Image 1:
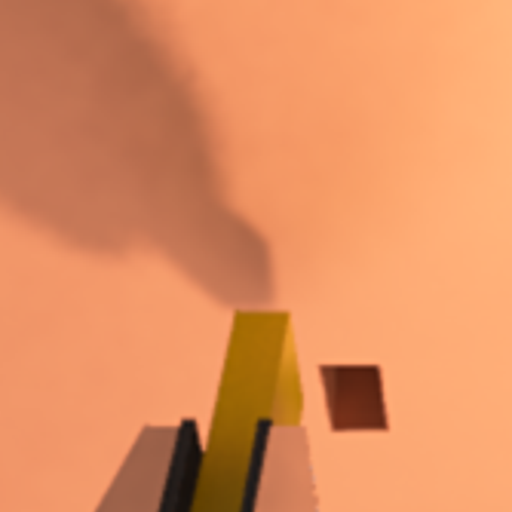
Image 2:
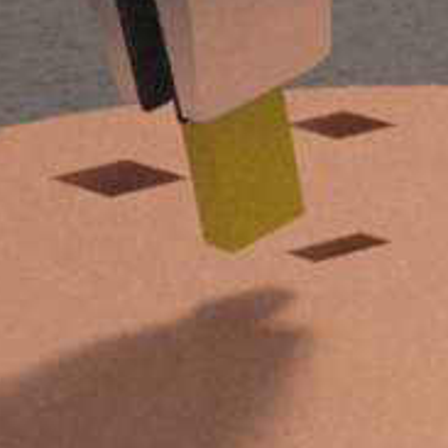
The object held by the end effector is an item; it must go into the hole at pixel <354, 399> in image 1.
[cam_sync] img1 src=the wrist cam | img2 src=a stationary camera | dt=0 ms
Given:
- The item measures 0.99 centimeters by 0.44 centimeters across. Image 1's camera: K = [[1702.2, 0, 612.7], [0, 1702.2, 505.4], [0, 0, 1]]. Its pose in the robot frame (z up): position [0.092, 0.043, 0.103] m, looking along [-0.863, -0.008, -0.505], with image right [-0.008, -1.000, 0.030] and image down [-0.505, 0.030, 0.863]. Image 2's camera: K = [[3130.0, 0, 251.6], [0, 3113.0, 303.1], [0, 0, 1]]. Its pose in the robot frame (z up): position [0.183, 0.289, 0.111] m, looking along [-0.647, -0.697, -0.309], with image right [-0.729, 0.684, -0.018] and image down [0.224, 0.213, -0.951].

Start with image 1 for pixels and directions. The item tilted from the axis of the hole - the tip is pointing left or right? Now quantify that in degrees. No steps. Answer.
right, 3.5 deg
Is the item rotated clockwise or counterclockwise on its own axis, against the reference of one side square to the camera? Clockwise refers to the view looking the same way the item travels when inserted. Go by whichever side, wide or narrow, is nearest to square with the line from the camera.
counterclockwise
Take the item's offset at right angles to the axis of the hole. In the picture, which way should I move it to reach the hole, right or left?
right
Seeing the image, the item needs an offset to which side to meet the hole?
The right
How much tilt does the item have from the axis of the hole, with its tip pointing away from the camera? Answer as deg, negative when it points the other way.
12.5
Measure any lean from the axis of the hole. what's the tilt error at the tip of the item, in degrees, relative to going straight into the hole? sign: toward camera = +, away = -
-12.5°
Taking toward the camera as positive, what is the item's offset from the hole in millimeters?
14.7 mm
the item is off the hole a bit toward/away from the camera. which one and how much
toward, 14.7 mm
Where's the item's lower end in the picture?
(270, 357)
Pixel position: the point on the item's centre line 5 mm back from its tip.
(262, 399)
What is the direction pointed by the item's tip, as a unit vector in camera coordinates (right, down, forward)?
[-0.01, -0.73, 0.69]
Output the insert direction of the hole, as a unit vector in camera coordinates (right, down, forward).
[-0.03, -0.86, 0.50]
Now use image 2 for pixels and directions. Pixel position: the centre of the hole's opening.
(338, 246)
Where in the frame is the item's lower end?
(255, 228)
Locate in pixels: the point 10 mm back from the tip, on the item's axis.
(238, 139)
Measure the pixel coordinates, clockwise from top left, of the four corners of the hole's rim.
(283, 251), (359, 231), (392, 241), (316, 262)
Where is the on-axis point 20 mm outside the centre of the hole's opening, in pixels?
(336, 61)
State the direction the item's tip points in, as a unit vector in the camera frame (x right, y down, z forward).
[0.17, 0.87, 0.46]
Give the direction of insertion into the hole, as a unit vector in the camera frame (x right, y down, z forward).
[0.02, 0.95, 0.31]
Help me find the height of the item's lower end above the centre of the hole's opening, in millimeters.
6.3 mm
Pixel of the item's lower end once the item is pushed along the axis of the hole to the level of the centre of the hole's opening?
(256, 288)
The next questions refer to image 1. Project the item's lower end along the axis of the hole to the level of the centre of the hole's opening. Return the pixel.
(275, 295)
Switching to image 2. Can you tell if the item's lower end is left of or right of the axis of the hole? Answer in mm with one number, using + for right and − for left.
-8.4
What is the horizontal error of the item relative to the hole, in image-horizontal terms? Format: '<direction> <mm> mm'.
left 8.4 mm
